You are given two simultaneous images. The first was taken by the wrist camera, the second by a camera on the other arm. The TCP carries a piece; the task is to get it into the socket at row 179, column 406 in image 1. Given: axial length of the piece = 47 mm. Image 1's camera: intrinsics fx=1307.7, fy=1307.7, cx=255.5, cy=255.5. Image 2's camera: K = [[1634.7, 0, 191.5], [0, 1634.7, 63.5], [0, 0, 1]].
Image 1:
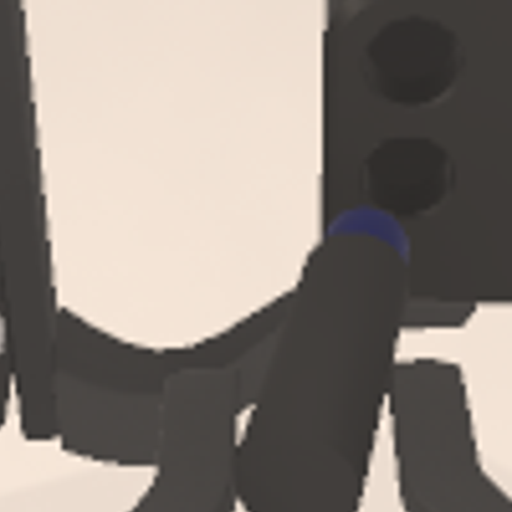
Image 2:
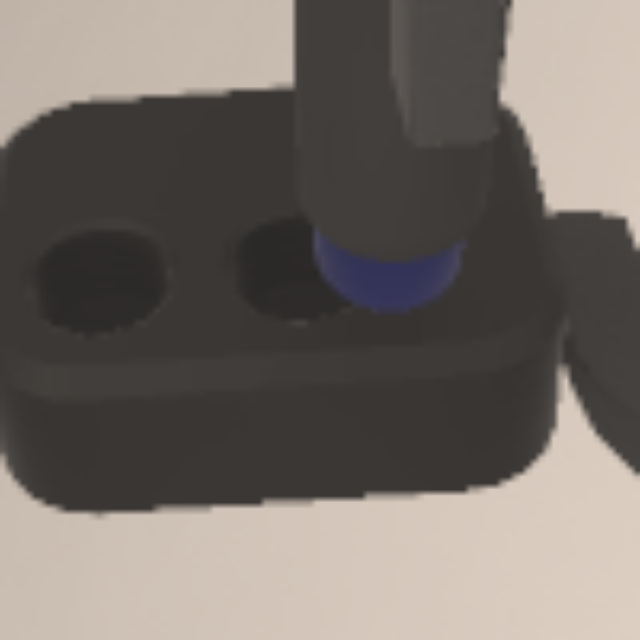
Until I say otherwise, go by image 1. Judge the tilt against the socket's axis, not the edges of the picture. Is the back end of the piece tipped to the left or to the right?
left

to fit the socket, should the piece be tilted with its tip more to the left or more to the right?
left

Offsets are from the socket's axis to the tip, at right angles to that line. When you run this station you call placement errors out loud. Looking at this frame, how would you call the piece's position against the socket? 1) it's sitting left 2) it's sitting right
1

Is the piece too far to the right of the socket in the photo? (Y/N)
N

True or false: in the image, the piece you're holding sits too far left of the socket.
True

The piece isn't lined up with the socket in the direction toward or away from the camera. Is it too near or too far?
Too far

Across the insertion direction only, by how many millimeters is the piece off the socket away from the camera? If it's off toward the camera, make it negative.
+5.9 mm

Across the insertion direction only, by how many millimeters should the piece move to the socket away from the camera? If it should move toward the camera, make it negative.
-5.9 mm
